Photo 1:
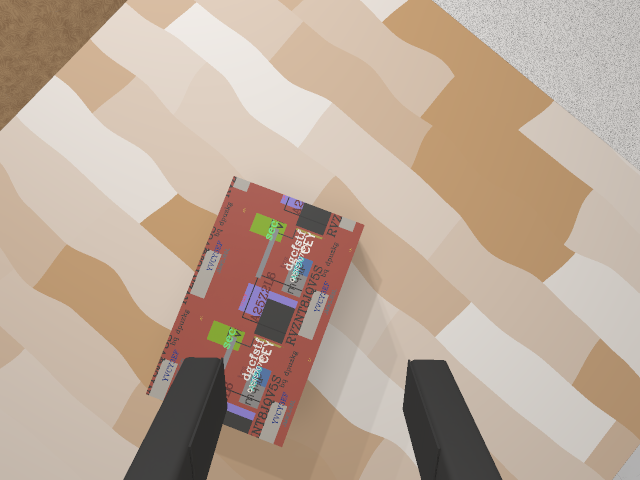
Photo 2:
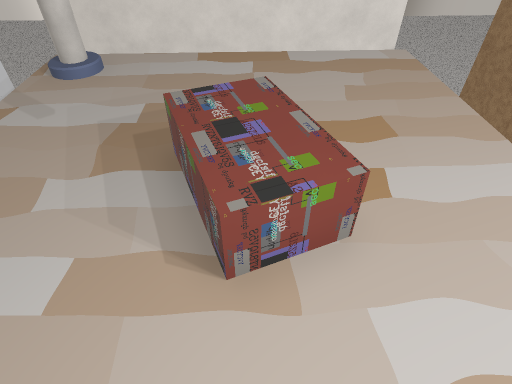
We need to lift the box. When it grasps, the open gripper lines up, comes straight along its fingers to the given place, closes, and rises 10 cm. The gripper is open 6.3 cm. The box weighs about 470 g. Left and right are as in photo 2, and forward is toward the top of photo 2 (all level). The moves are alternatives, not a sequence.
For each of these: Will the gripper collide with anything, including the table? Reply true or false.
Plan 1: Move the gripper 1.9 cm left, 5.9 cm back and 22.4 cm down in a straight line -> true
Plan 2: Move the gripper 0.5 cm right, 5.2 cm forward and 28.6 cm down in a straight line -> true
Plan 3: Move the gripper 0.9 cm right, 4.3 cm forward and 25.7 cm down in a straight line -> true
